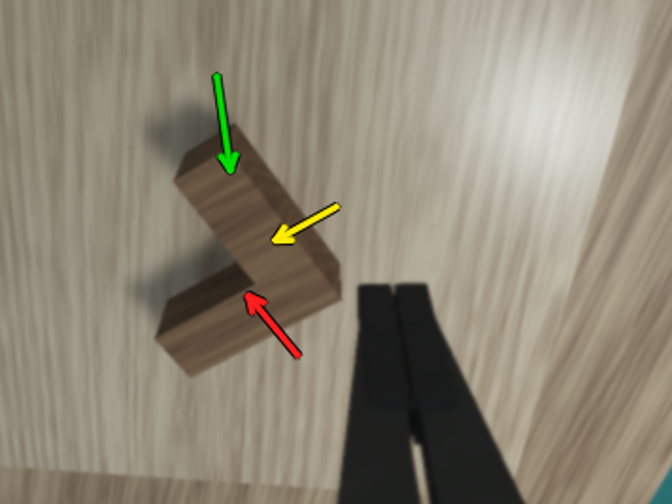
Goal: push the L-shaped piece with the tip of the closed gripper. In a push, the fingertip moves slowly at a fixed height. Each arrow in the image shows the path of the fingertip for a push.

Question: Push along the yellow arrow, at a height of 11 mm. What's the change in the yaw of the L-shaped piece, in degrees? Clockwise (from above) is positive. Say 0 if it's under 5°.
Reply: 0
